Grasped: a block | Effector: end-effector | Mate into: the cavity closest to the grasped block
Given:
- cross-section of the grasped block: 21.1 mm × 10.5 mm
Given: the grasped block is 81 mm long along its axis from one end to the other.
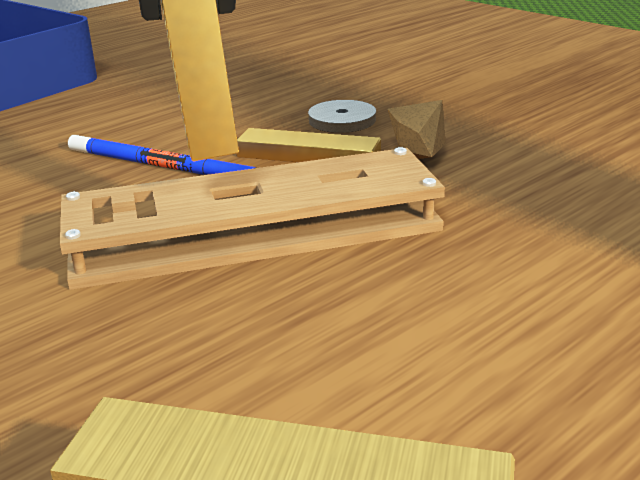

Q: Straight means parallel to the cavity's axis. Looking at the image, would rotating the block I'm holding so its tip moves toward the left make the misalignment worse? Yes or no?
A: No
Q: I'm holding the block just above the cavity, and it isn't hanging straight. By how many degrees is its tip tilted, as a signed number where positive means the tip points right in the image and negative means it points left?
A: 3°
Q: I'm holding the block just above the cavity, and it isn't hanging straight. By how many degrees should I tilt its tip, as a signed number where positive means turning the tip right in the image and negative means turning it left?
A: -3°
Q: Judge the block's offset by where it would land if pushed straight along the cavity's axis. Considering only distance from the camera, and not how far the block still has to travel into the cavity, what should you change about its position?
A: Move it farther from the camera
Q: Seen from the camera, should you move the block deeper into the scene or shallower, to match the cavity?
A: Deeper
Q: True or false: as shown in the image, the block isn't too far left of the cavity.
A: False
